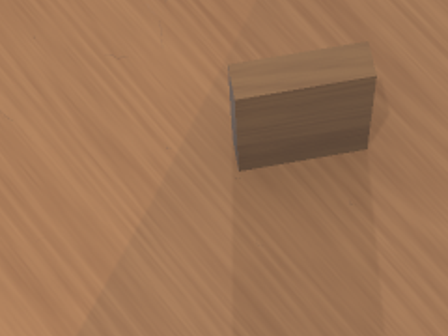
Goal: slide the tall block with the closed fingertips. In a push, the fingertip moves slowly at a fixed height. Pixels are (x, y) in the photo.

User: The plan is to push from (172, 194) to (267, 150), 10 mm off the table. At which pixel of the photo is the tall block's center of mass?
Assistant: (300, 109)

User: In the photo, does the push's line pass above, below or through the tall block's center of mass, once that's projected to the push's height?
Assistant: Through it

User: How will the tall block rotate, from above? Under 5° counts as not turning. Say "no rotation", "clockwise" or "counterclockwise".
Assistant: no rotation
